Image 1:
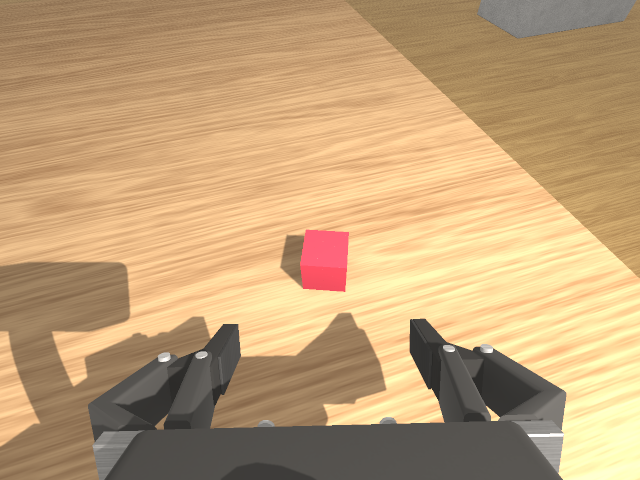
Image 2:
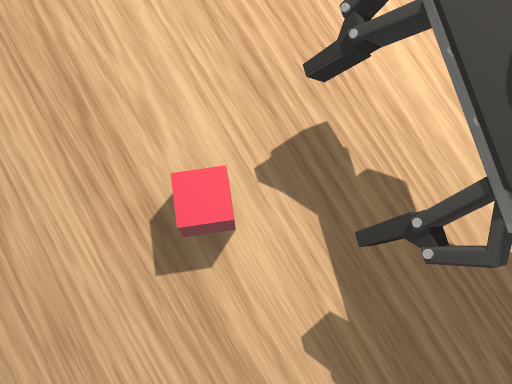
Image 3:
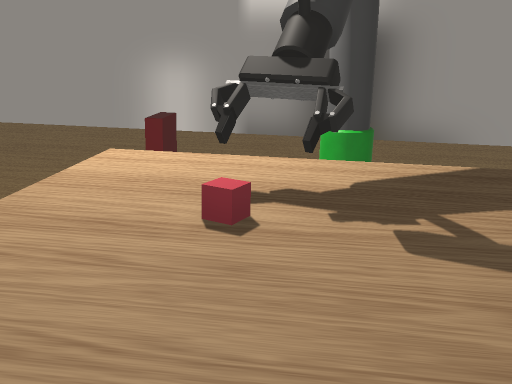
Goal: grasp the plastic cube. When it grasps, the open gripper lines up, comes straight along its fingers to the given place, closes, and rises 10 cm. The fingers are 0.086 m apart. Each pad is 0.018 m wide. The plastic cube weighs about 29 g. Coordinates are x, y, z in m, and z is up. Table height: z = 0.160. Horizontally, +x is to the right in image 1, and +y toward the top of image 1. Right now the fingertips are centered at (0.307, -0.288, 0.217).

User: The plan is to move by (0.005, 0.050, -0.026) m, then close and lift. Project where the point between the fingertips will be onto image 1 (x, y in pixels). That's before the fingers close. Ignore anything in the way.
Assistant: (331, 279)

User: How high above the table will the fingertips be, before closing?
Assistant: 0.032 m

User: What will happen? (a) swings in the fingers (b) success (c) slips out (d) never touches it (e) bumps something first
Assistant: d
